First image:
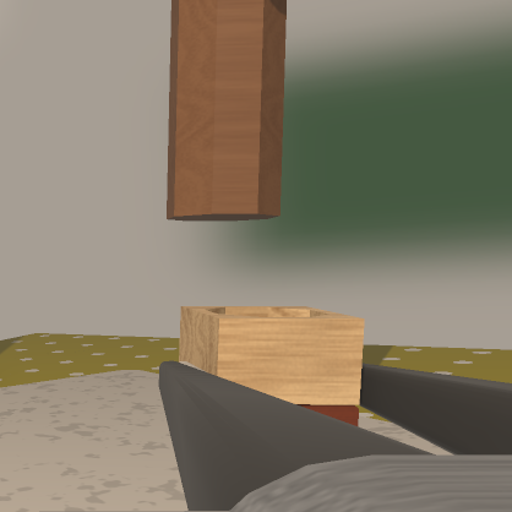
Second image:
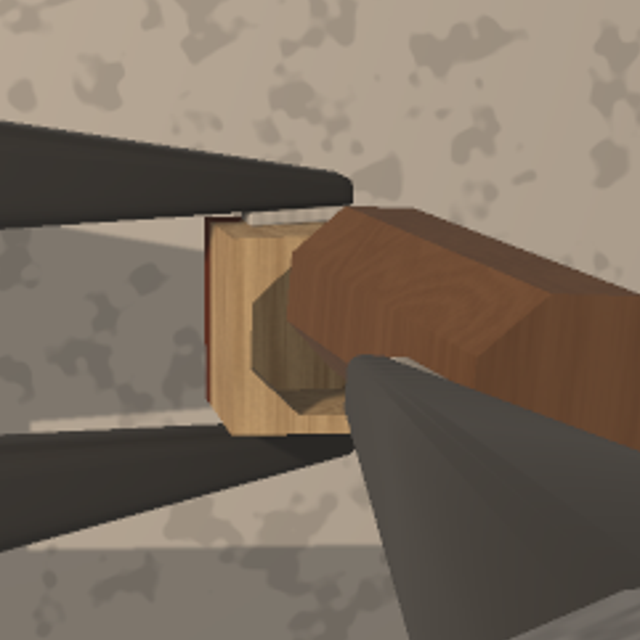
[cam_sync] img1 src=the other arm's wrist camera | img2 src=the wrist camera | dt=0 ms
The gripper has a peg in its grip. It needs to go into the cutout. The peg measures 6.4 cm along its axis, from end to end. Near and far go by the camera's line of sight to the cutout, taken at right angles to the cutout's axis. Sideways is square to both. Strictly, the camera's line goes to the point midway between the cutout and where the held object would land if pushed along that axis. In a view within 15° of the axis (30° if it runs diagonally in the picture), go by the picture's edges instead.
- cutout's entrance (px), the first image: (265, 311)
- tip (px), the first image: (221, 217)
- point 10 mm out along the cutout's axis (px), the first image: (267, 264)
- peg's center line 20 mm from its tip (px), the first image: (224, 121)
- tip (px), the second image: (372, 289)
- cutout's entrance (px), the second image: (335, 335)
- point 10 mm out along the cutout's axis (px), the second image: (352, 350)
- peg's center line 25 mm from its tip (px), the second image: (441, 326)
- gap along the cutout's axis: 19.9 mm
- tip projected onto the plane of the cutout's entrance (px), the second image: (335, 264)
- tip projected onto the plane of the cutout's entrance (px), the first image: (217, 311)

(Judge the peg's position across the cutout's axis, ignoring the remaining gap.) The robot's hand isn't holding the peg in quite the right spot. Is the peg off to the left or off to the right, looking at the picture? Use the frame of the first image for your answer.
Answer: It's off to the left.

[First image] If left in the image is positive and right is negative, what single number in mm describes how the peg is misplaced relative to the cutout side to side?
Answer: +9.5 mm

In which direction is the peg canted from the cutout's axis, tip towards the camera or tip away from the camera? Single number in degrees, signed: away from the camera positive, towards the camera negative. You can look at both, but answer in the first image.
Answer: -3

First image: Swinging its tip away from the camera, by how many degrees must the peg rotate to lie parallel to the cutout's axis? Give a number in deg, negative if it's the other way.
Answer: 3

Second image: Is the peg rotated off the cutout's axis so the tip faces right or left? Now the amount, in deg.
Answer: 3 deg left

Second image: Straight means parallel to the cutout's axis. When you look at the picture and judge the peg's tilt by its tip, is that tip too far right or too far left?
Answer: The tip is too far left.
